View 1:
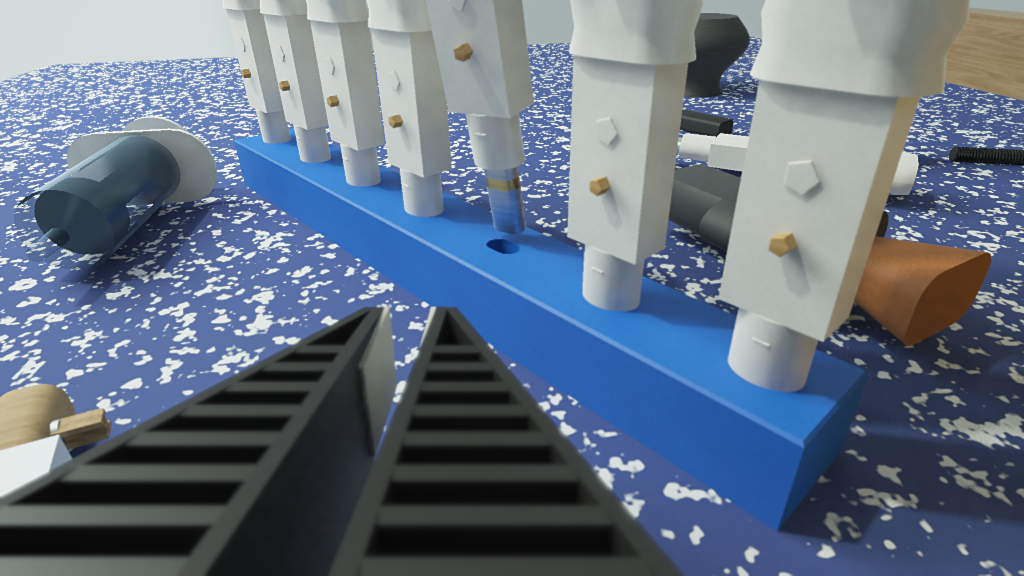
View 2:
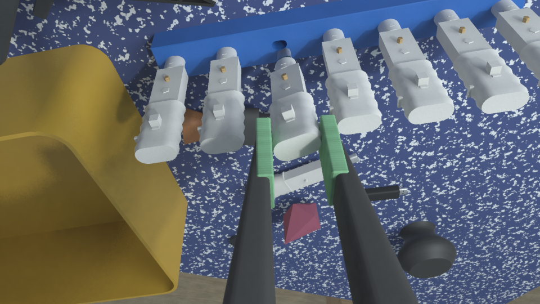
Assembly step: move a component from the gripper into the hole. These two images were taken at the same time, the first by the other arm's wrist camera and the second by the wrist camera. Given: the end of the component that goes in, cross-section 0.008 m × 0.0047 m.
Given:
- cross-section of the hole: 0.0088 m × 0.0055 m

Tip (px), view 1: [510, 227]
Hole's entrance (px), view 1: [503, 246]
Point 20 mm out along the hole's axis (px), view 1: [500, 159]
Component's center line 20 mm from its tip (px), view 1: [496, 144]
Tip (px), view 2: [283, 52]
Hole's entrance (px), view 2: [279, 44]
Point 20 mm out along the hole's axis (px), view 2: [281, 64]
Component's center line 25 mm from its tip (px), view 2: [286, 72]
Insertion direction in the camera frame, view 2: [-0.04, -0.71, 0.70]
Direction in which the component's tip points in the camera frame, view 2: [-0.03, -0.60, 0.80]
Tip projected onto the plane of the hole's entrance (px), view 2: [283, 50]
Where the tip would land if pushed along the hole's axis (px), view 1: [510, 238]

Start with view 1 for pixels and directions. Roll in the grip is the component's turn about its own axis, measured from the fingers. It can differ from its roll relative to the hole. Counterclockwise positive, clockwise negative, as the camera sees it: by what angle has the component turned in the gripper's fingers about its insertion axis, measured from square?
20°

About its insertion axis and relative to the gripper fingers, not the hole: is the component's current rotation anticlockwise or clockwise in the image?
anticlockwise

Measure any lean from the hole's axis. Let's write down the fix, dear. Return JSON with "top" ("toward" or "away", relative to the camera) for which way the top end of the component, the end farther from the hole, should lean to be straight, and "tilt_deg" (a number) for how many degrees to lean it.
{"top": "away", "tilt_deg": 5}

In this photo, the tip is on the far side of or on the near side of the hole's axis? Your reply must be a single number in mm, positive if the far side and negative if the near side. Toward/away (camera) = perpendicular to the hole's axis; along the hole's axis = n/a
4

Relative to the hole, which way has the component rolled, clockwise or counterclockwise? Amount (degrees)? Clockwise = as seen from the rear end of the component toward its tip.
12° counterclockwise

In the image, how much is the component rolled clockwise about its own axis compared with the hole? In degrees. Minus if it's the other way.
-12

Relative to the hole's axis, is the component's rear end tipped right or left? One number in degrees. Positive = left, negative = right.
7

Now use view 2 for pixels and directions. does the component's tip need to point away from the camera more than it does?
no
